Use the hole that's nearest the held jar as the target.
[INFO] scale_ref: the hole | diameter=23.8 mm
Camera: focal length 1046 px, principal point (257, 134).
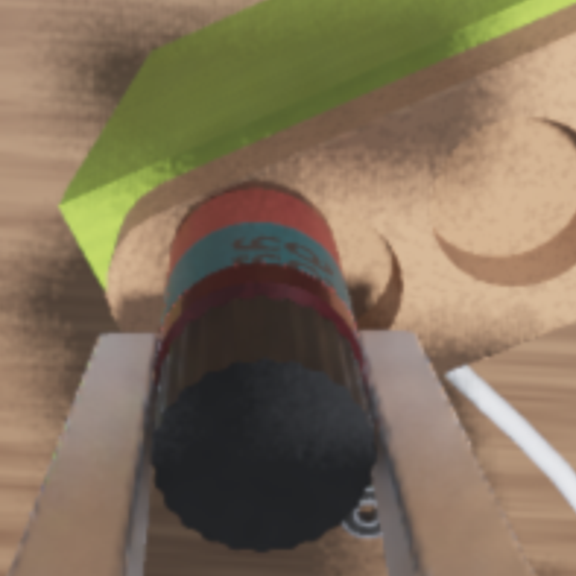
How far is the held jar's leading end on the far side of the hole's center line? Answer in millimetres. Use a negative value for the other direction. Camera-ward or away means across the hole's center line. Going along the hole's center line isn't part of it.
-6.6
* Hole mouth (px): (314, 290)
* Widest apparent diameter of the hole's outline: 178 px
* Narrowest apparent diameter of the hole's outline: 160 px
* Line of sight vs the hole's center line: 27 degrees
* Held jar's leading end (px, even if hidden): (253, 252)
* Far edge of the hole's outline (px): (322, 368)
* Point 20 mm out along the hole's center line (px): (327, 369)
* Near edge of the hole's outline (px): (305, 208)
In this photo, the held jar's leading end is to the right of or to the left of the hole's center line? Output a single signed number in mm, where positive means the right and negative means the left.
-7.4
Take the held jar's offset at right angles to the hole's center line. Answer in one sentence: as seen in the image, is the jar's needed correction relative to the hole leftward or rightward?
Its needed correction is rightward.
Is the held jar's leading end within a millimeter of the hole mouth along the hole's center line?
Yes
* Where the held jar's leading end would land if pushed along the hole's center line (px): (253, 251)
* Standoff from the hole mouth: 0.4 mm
